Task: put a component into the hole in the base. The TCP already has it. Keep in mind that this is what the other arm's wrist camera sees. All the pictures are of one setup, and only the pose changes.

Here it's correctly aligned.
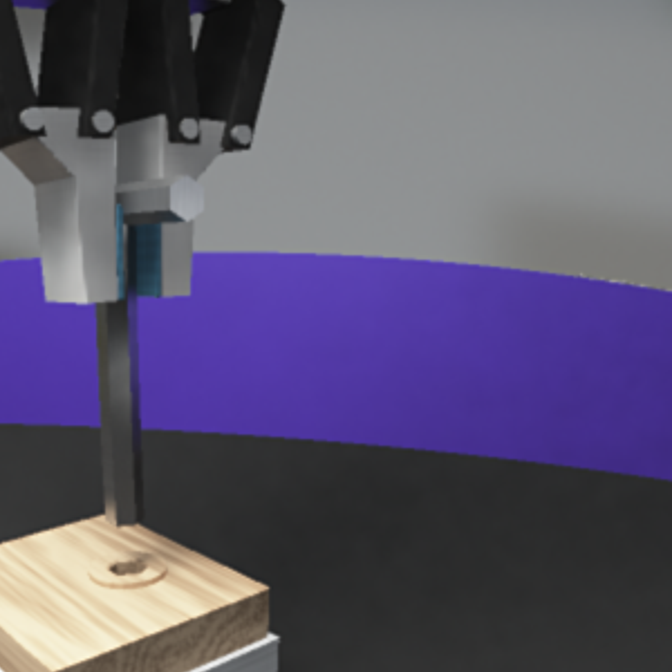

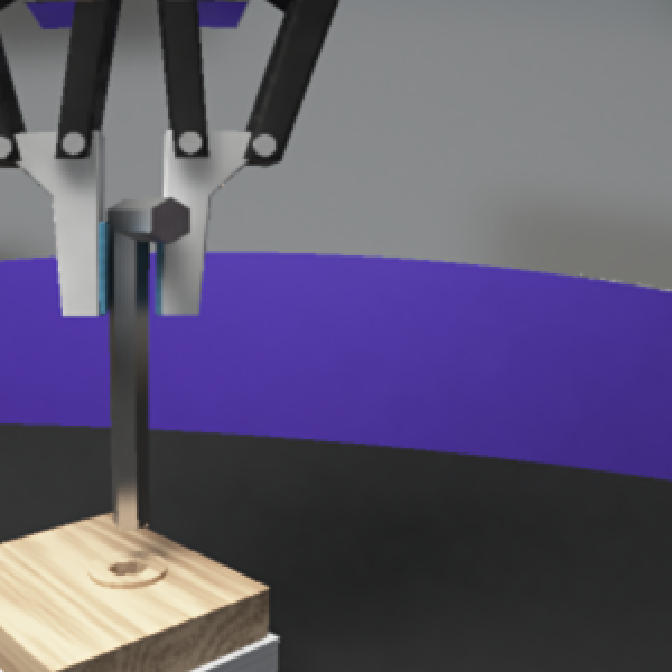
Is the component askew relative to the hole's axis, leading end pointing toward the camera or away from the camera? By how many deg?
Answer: away, 2.4°
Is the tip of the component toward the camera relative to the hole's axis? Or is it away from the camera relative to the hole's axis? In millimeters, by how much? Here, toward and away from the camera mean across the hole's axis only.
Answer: away, 5 mm
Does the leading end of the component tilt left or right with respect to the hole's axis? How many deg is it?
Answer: left, 1.4°
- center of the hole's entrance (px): (127, 566)

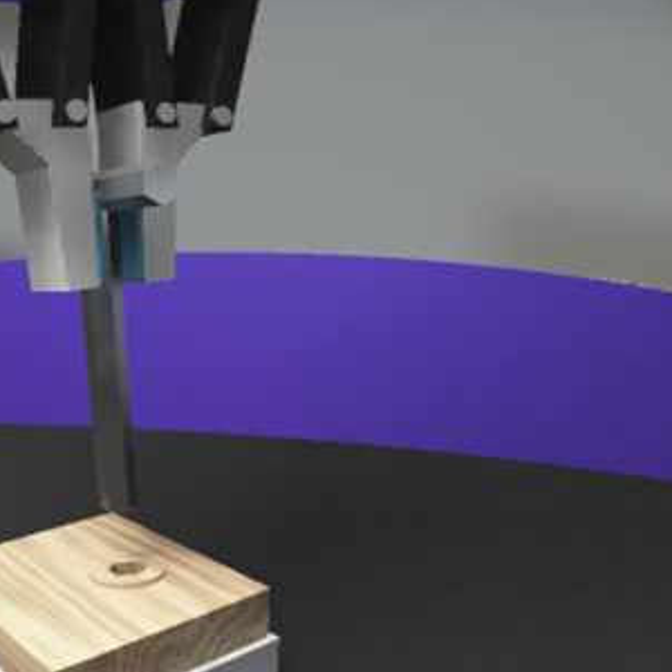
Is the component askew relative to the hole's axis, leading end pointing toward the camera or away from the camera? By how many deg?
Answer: away, 0.7°
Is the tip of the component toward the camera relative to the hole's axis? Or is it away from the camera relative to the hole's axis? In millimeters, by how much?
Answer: away, 2 mm
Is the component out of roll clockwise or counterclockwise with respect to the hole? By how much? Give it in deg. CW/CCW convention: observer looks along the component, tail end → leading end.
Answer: clockwise, 2.1°
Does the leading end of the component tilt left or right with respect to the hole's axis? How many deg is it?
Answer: right, 2.2°
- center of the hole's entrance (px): (127, 566)
